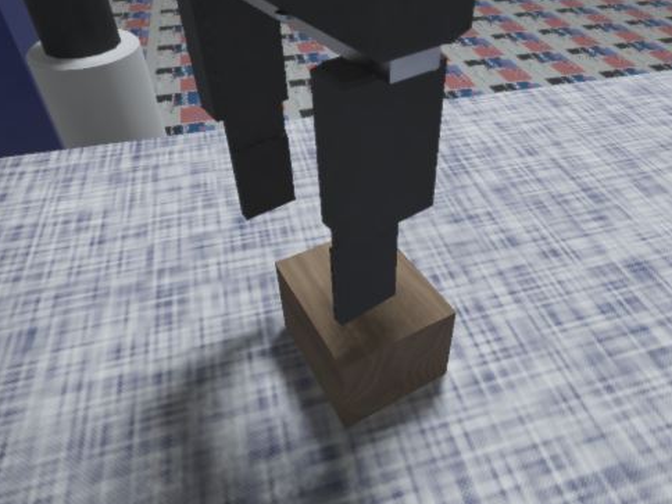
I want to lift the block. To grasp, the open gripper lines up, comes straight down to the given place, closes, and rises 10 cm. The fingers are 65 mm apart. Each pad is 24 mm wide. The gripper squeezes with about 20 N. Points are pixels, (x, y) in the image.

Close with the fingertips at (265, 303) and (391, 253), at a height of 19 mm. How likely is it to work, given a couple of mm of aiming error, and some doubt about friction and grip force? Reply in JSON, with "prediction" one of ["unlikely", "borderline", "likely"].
{"prediction": "likely"}
